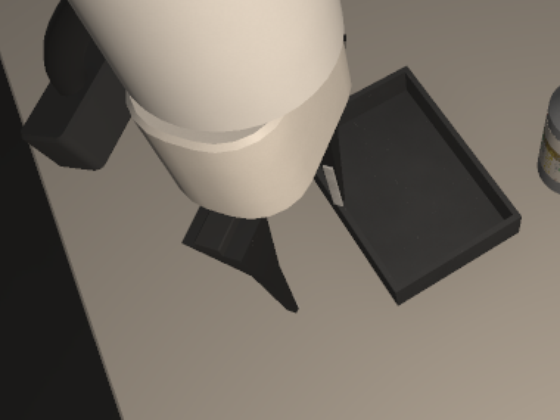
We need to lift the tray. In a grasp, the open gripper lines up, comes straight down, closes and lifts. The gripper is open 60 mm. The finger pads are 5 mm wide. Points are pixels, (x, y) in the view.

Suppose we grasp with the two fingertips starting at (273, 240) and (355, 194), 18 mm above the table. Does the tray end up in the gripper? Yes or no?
Yes
